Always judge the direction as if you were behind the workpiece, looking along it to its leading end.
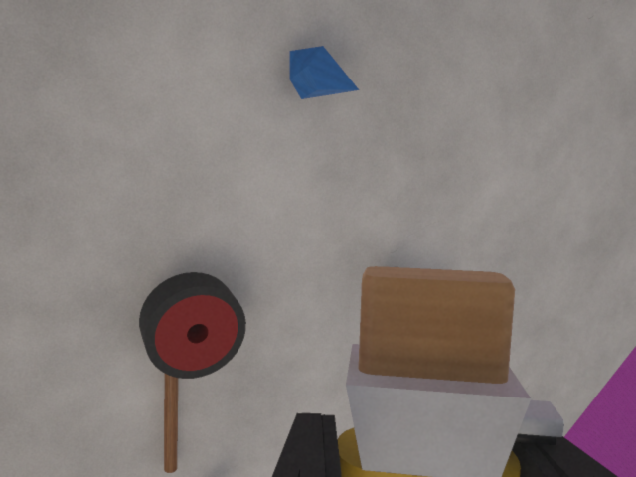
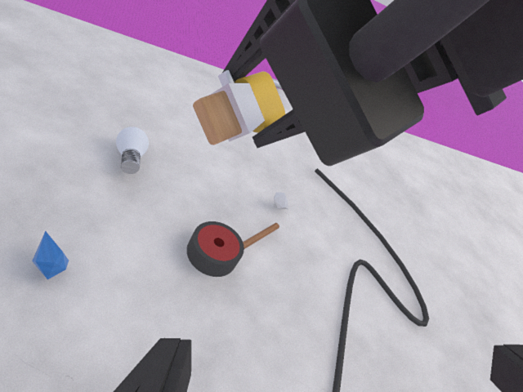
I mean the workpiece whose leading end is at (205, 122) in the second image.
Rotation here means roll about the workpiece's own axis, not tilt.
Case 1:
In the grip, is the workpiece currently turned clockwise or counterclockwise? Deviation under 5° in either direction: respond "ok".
counterclockwise
